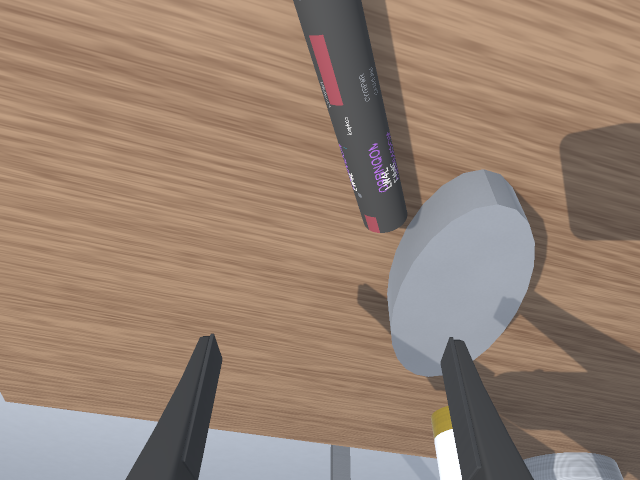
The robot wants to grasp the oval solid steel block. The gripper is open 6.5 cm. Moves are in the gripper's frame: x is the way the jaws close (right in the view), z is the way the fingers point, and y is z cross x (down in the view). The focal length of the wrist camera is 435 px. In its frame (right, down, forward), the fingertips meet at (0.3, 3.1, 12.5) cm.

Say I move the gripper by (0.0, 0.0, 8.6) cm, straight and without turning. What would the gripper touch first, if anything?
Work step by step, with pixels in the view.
Path of the gripper's tip: (330, 348) to (332, 169)
Height above the table: 5.9 cm to -2.7 cm
After 4.2 cm, a finger hits the oval solid steel block at (421, 259).
Answer: The oval solid steel block
